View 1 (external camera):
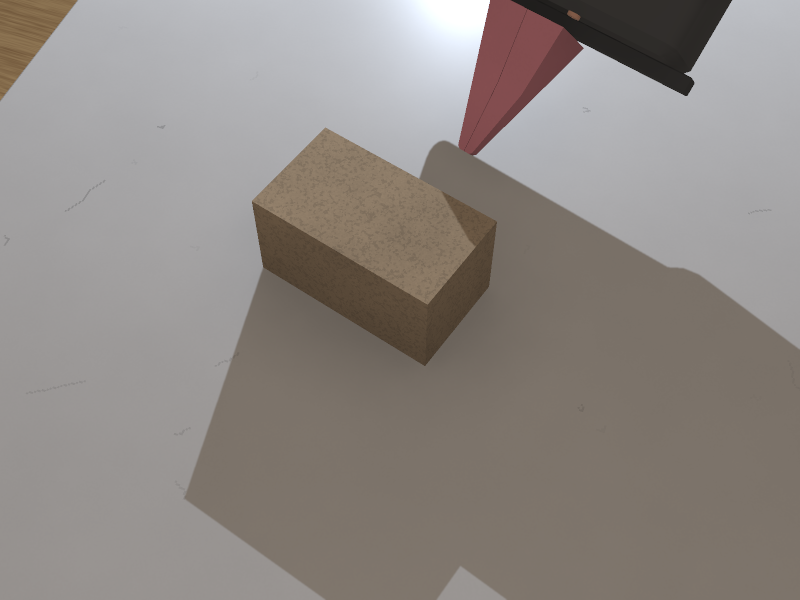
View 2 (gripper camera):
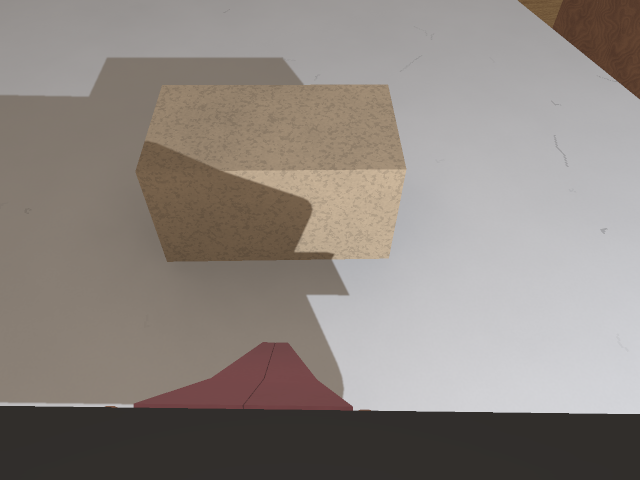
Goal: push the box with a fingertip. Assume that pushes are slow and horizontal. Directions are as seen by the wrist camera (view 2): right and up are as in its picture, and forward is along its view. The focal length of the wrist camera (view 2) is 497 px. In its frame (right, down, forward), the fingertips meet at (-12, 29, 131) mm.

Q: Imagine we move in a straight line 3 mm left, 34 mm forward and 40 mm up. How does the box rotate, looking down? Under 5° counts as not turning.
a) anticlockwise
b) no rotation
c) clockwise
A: b

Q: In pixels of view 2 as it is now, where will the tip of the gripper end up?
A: (274, 205)

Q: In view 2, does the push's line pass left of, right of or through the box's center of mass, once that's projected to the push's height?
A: Through it
